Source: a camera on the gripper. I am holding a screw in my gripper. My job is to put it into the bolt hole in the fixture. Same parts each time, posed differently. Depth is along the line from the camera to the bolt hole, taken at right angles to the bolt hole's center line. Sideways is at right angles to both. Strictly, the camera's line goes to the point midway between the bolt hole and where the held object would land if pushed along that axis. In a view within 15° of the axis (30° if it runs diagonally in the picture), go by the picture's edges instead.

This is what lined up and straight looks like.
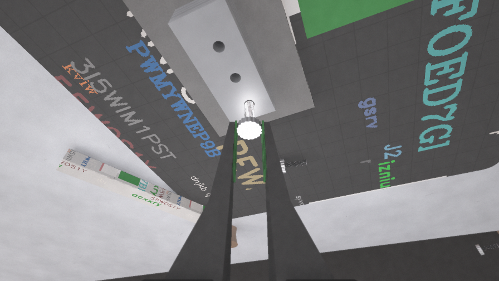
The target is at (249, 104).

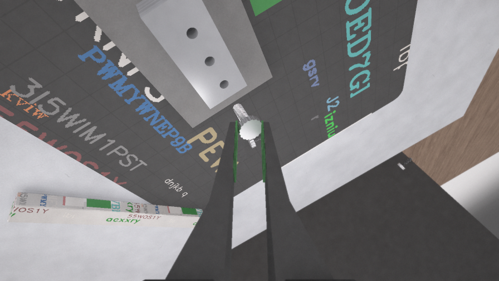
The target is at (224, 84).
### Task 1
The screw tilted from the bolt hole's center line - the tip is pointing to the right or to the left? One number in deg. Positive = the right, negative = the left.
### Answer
0
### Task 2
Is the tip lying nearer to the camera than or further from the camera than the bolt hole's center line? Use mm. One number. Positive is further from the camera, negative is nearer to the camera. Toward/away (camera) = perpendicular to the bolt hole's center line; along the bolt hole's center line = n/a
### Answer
2.7
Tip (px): (237, 107)

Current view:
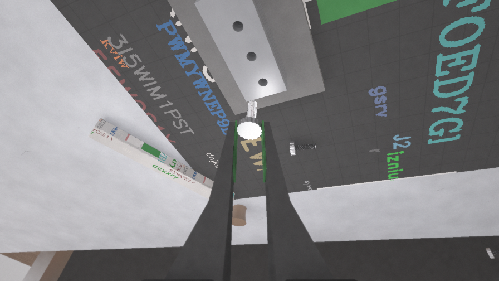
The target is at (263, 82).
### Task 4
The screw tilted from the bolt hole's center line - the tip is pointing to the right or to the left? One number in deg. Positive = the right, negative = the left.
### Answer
0
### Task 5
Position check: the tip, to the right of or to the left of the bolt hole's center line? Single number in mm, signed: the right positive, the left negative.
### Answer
-3.9
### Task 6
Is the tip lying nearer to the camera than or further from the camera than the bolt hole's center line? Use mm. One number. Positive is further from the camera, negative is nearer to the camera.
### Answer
0.5
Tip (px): (253, 103)

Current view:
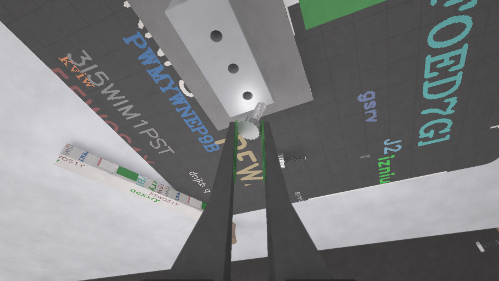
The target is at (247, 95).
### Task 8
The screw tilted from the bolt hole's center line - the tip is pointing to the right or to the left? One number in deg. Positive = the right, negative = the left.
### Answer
21
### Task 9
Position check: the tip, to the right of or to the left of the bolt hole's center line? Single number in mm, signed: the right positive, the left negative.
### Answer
7.3
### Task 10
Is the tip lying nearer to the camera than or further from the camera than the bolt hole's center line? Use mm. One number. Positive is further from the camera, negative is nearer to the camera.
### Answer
4.1
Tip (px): (261, 105)

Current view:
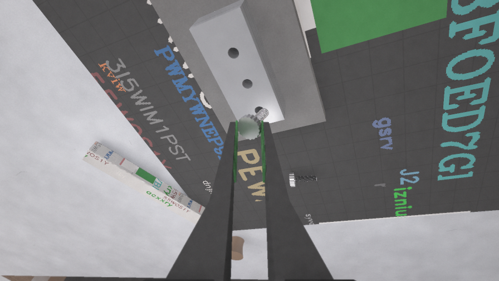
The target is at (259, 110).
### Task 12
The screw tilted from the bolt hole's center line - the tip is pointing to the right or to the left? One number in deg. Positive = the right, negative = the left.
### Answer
19
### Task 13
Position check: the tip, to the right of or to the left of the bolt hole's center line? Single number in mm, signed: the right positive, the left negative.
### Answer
2.9
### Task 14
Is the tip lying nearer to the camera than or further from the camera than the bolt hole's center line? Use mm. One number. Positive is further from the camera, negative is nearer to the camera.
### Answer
-2.2
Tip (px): (264, 112)

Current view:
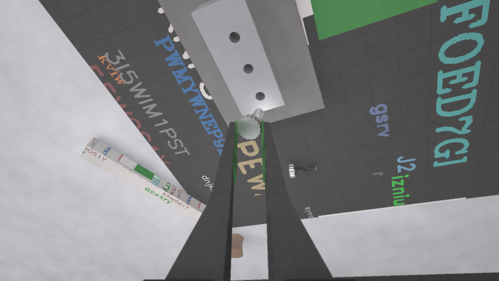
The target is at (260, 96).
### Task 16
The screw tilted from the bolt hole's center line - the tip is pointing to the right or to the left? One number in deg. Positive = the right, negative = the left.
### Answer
11
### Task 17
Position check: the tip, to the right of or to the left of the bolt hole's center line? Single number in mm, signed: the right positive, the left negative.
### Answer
0.7
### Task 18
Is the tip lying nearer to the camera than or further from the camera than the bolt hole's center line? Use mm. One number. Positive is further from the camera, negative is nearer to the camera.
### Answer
3.7
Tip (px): (259, 112)

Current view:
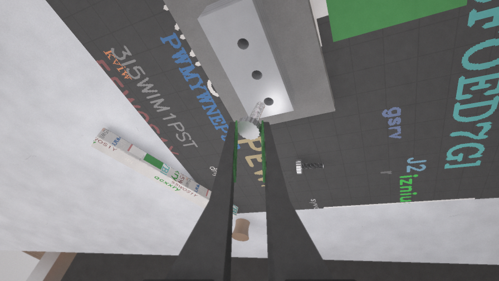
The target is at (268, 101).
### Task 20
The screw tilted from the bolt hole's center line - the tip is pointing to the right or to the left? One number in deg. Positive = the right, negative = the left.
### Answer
11
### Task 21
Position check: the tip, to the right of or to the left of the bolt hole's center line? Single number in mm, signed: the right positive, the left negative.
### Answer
-3.7
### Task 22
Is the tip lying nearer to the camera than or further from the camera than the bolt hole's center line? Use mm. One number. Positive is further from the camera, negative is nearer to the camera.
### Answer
-1.4
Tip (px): (260, 105)

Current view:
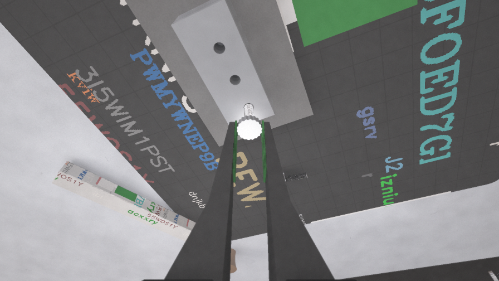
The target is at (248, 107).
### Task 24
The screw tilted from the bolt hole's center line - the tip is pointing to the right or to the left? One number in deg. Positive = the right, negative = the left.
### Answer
-1
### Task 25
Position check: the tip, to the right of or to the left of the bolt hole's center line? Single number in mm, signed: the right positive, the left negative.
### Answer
0.0
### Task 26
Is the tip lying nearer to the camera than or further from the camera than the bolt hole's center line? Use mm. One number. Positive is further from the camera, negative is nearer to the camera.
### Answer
-0.2
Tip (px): (248, 107)
